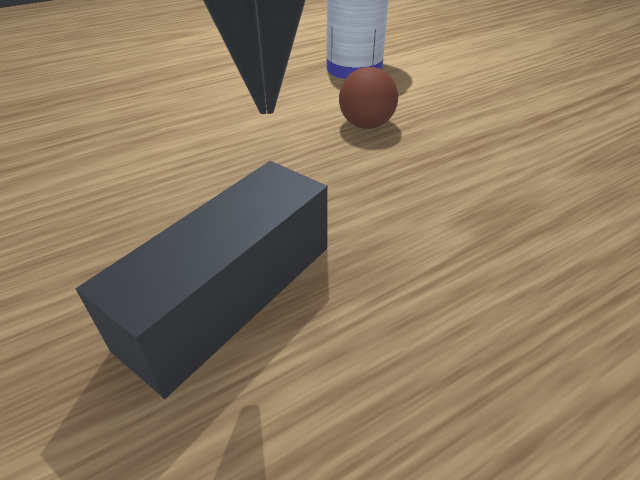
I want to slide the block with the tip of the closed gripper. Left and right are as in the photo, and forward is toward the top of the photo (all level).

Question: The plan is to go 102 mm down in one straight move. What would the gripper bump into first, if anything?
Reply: The block
